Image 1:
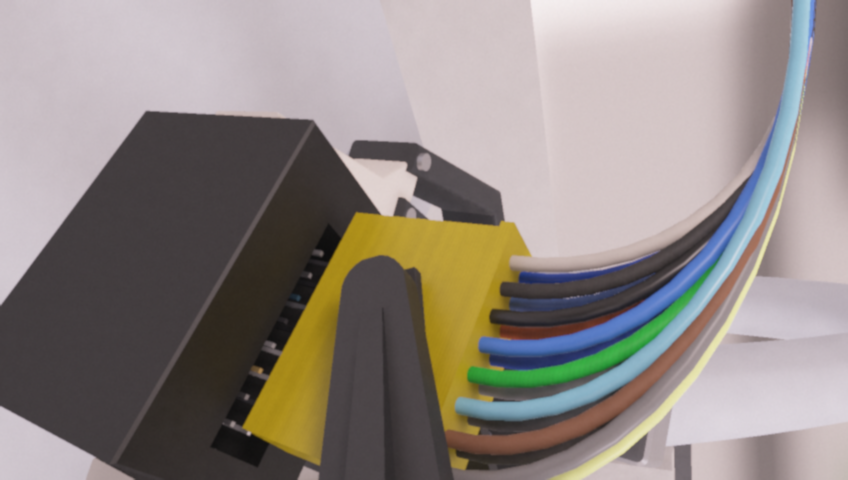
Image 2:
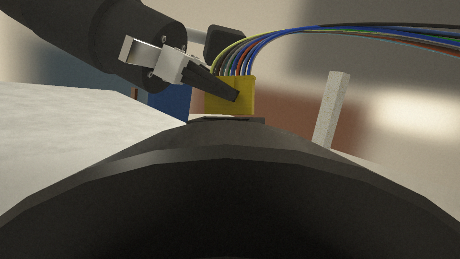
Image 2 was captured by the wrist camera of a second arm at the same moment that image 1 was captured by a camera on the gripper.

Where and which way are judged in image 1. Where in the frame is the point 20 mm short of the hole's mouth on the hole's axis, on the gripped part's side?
(401, 372)

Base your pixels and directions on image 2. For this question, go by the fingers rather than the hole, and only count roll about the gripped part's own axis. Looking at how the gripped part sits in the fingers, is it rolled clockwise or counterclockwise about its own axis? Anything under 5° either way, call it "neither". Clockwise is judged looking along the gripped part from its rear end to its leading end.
neither

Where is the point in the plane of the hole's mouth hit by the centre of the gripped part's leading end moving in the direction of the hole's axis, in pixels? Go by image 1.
(304, 322)

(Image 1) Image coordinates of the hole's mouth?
(294, 341)

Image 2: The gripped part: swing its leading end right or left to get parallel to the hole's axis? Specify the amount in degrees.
Right, 1°

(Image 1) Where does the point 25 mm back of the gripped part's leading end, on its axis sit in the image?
(460, 360)

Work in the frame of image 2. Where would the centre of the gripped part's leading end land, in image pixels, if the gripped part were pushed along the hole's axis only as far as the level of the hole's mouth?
(229, 119)

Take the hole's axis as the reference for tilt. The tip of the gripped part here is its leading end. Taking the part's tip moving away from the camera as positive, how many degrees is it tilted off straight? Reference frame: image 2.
-4°

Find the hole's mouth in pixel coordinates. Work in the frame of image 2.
(225, 119)

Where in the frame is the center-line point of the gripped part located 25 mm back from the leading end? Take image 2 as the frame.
(229, 81)

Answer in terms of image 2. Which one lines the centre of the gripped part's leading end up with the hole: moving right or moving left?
Left

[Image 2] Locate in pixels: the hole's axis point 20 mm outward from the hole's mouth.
(224, 92)

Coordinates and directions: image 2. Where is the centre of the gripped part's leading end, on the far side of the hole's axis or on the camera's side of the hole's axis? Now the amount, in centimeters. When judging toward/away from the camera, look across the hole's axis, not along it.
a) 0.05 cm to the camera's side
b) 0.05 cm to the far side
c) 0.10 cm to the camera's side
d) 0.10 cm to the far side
c

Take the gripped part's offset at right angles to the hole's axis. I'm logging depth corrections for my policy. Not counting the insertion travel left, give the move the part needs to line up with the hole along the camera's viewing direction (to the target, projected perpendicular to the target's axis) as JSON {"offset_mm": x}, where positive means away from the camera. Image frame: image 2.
{"offset_mm": 1.0}

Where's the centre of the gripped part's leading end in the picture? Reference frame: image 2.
(229, 114)

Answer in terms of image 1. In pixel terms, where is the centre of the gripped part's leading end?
(321, 327)
